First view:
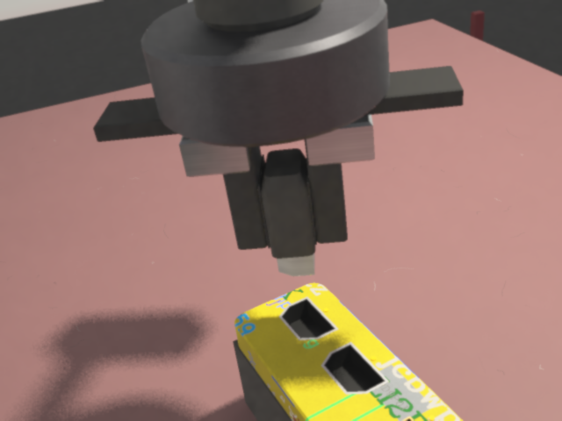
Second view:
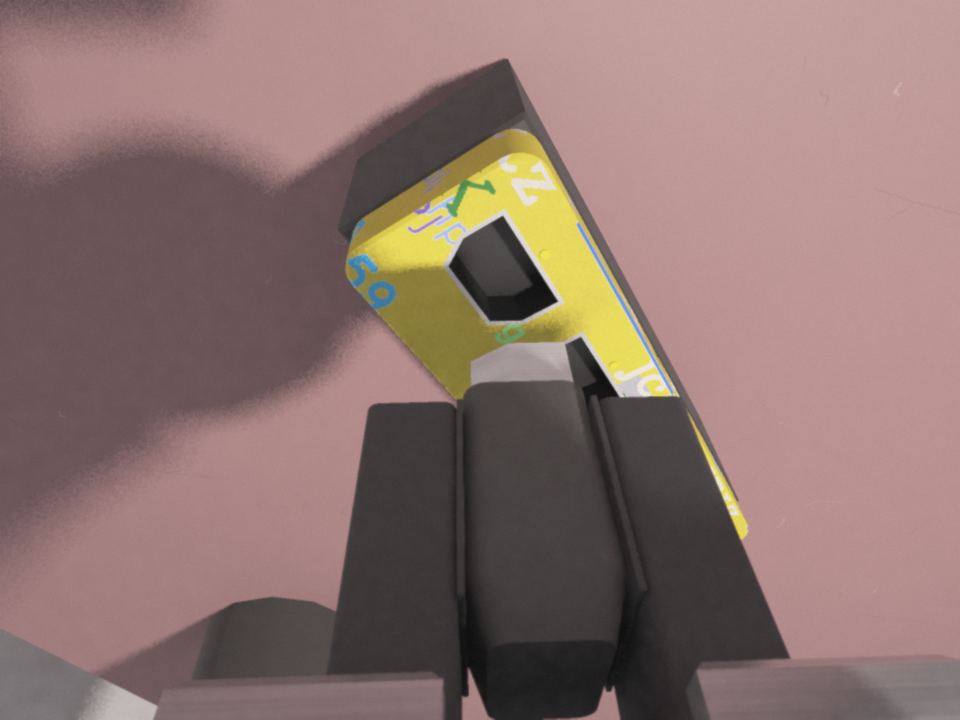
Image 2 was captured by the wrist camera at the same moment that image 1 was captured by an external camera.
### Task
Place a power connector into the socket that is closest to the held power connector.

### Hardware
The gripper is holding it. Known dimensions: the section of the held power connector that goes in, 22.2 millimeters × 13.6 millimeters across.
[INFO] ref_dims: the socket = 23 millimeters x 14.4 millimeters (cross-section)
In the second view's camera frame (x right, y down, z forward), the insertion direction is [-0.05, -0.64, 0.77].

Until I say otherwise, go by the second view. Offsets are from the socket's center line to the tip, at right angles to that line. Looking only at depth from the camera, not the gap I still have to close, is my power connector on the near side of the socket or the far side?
It's on the far side.

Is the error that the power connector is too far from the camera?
Yes

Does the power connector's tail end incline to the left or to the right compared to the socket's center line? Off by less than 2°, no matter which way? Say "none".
none

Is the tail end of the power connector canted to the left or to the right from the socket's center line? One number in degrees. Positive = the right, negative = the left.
-1

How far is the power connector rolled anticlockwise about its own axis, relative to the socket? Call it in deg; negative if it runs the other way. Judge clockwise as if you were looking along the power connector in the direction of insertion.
-31

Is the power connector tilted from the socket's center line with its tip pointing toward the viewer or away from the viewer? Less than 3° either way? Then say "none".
none
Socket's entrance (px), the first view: [305, 320]
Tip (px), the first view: [297, 258]
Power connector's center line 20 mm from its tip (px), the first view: [291, 215]
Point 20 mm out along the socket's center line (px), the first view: [301, 282]
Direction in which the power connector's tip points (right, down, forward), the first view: [0.13, 0.83, 0.54]
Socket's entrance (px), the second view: [500, 278]
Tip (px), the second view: [514, 397]
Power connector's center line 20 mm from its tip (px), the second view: [526, 502]
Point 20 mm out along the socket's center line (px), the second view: [509, 339]
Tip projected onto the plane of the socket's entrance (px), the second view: [499, 283]
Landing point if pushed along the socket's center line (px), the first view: [305, 322]
